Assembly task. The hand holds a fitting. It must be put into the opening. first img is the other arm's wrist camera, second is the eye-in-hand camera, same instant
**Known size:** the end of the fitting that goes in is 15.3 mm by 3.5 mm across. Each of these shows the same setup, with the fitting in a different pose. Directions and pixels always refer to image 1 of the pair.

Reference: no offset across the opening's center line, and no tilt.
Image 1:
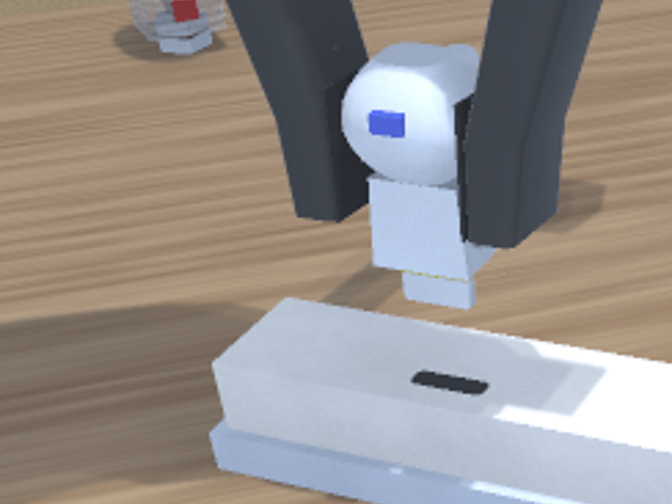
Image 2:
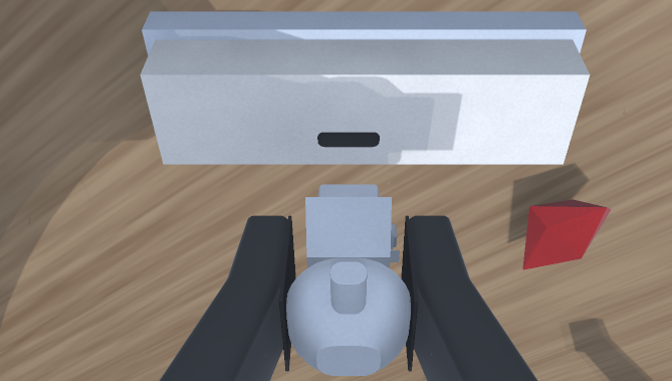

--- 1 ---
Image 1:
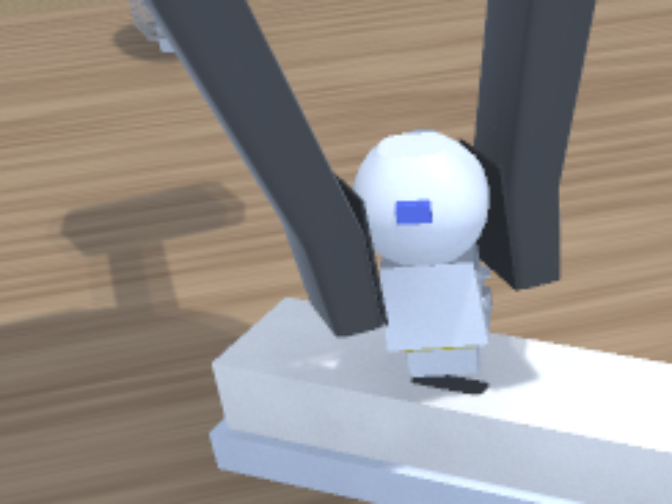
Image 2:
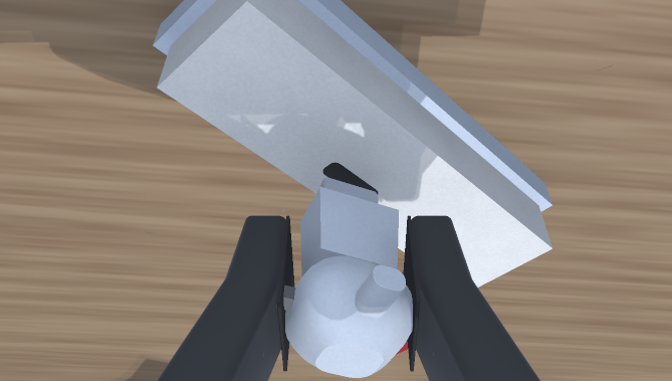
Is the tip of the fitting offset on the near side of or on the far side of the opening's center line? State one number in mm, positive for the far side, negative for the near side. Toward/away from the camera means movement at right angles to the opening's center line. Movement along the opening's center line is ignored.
0.3

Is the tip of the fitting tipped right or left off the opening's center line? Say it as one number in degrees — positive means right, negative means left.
2

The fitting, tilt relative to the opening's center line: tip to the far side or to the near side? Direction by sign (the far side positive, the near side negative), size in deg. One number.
-1

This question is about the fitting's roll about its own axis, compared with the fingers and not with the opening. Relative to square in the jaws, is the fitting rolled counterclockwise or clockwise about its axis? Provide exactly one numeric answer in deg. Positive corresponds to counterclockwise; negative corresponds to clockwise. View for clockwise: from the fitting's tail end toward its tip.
-23
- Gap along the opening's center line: 2.7 mm

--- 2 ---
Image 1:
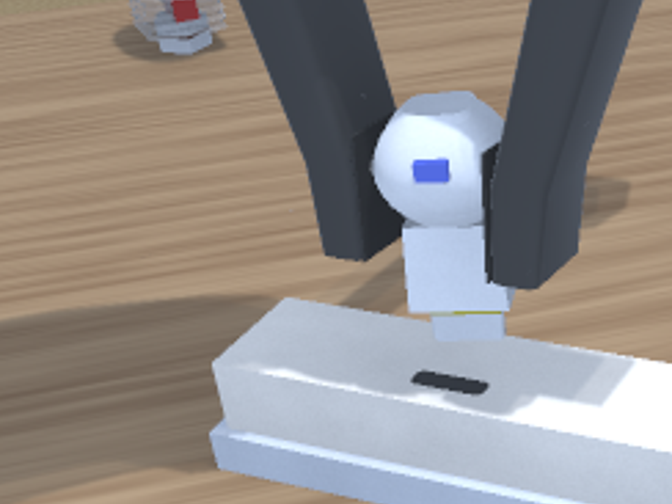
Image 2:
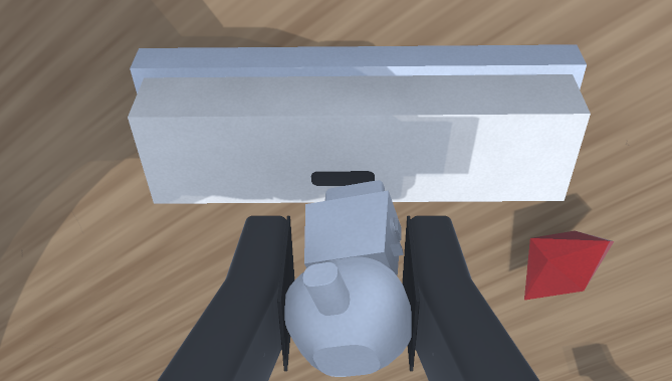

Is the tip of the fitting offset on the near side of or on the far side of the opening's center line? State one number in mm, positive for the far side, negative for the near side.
2.9

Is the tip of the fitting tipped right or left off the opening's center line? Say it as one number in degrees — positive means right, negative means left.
2

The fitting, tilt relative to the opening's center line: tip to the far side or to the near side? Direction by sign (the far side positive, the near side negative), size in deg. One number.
-1

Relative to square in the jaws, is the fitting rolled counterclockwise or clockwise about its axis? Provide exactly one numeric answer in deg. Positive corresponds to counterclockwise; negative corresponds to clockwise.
16
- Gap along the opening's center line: 8.9 mm

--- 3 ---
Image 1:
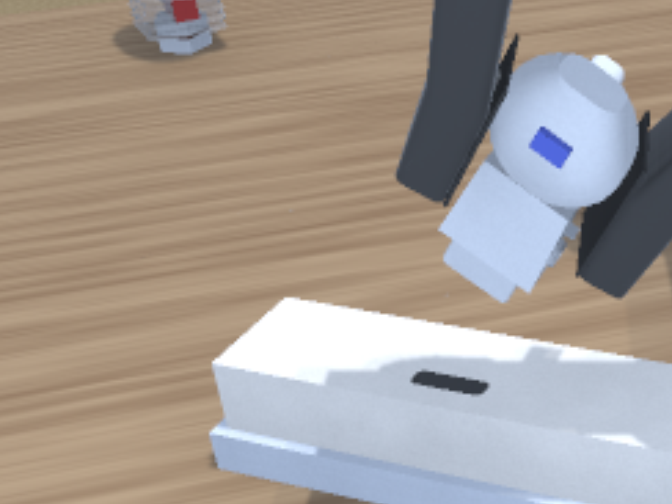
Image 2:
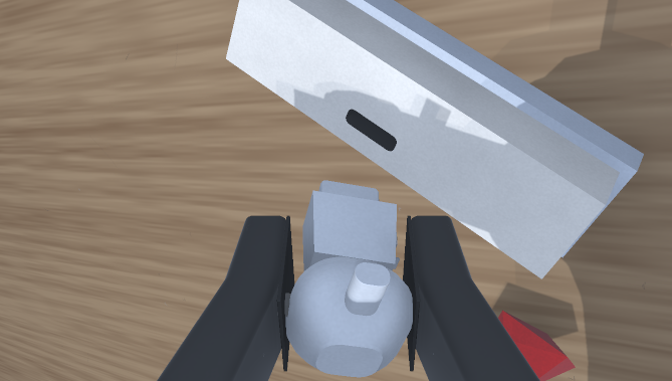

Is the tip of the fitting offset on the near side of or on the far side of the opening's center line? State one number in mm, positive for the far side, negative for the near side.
-3.7

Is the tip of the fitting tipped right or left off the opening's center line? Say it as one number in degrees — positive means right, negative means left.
-29

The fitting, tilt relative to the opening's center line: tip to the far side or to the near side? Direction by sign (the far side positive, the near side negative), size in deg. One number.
17

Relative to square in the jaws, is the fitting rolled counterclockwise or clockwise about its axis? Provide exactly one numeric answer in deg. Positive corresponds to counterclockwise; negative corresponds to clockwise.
-13
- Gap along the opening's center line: 25.3 mm
